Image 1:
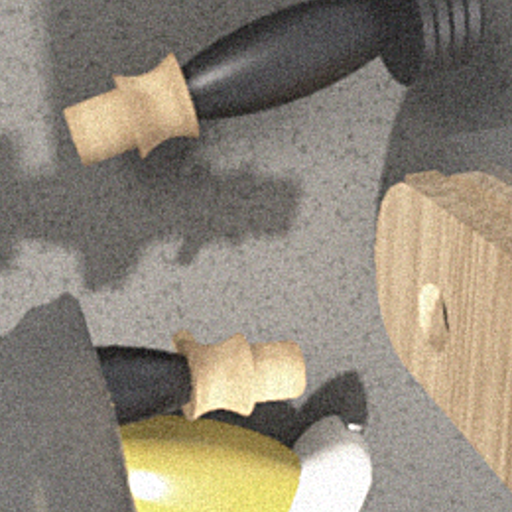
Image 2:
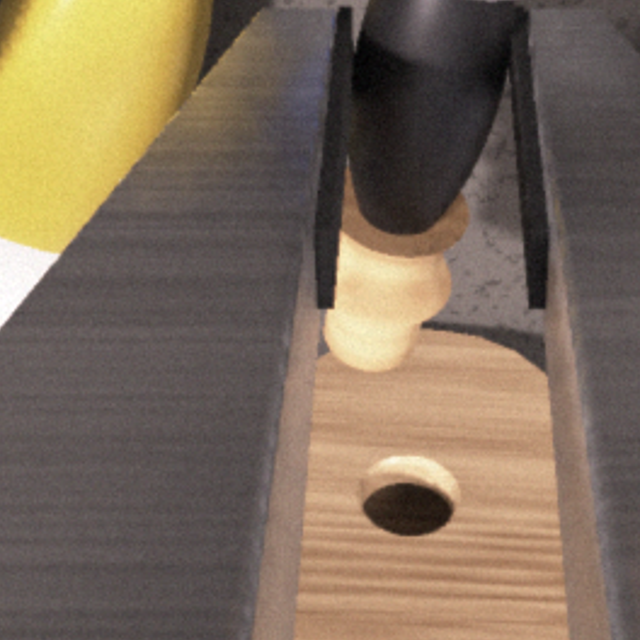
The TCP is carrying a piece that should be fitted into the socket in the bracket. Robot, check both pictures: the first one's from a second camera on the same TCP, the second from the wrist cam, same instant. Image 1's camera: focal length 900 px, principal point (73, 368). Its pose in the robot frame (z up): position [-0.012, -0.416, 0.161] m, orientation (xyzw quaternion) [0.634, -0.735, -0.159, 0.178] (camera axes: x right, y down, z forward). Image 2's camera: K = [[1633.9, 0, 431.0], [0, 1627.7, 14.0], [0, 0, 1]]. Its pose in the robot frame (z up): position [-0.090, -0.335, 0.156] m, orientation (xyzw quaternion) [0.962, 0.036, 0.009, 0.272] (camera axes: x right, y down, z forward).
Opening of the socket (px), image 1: (433, 318)
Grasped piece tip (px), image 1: (295, 368)
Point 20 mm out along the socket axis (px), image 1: (313, 336)
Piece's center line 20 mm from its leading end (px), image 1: (179, 379)
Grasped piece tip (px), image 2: (369, 337)
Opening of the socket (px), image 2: (408, 495)
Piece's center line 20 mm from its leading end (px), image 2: (400, 197)
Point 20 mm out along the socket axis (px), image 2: (421, 362)
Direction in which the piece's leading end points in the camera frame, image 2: [-0.17, 0.79, 0.59]
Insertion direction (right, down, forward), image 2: [-0.07, 0.85, 0.52]
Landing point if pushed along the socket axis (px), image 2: (358, 491)
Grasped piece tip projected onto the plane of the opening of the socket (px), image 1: (431, 348)
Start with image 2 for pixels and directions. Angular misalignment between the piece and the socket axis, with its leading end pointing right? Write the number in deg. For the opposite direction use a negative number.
-6
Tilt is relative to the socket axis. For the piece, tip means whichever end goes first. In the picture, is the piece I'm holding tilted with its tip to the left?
Yes
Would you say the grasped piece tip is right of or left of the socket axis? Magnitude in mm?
6 mm left
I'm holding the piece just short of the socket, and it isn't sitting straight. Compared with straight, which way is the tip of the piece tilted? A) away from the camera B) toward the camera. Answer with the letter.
A
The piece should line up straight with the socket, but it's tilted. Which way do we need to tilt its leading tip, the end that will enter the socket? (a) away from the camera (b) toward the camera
b
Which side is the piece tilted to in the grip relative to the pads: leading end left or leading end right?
Left
